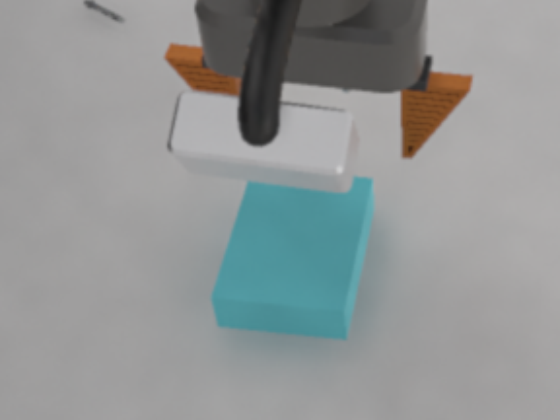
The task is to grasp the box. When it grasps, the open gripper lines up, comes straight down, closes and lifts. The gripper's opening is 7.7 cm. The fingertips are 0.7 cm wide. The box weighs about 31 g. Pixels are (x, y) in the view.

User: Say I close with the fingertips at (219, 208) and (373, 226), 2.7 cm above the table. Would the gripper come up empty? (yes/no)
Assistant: yes
